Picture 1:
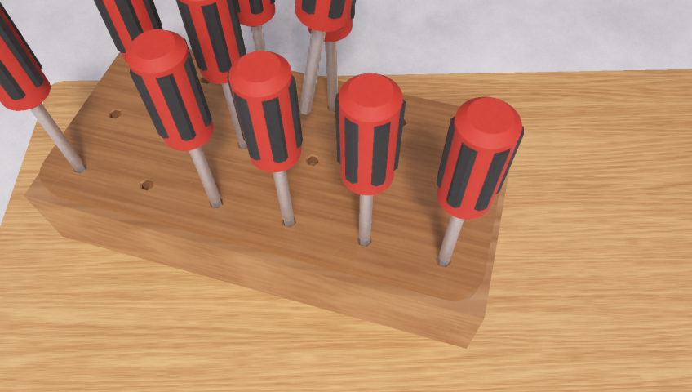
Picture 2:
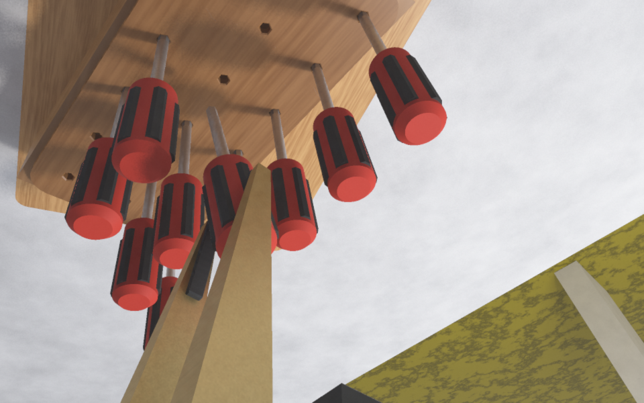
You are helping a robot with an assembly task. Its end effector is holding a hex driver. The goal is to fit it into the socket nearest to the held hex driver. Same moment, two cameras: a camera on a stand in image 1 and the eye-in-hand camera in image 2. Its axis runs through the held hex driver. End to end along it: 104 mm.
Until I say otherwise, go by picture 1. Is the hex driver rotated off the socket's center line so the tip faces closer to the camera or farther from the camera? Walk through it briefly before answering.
If it were straight, the hex driver would be seen about 40° from end-on
It's seen about 36° from end-on
Its rear end leans 40 - 36 = 4° closer to the camera, so its tip points farther from the camera
Answer: farther
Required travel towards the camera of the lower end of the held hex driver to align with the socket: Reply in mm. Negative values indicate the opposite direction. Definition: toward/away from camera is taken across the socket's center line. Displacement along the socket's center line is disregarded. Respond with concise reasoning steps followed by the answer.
Picture 1: tip at (305, 110), socket at (312, 160)
Picture 2: tip at (211, 110), socket at (223, 79)
Let g be the gap along the axis, d the offset away from picture 1's camera, and s the offset to the right in picture 1
s ≈ -1.1 mm
In picture 1 it looks 22.3 mm out along the axis: 0.58 g + 0.82 d = 22.3
In picture 2 it looks -6.1 mm across the axis (right is positive): -0.98 d + 0.22 s = -6.1
Solving: g = 30.0 mm, d = 6.0 mm
Answer: +6.0
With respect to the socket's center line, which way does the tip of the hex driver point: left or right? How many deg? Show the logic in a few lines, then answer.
Tip at (305, 110)
50 mm back along its center line: (318, 30)
If it were straight, that would be at (295, 22)
The difference has a component of 22.2 px right
At about 2.7 px/mm, that's 22.2 / 2.7 = 8.2 mm
Its rear end leans asin(8.2 / 50) = 9° that way, so its tip points left
Answer: left, 9°
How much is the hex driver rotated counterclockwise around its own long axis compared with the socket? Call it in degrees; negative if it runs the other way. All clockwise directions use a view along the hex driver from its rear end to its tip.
+2
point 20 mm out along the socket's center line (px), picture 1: (310, 134)
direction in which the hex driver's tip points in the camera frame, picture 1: [-0.17, 0.46, 0.87]
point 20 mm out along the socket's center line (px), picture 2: (224, 100)
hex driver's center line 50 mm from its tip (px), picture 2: (225, 163)
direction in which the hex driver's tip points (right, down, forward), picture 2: [-0.29, -0.57, 0.77]
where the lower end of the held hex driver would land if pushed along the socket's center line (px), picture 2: (211, 79)
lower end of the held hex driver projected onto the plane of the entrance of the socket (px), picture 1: (309, 150)
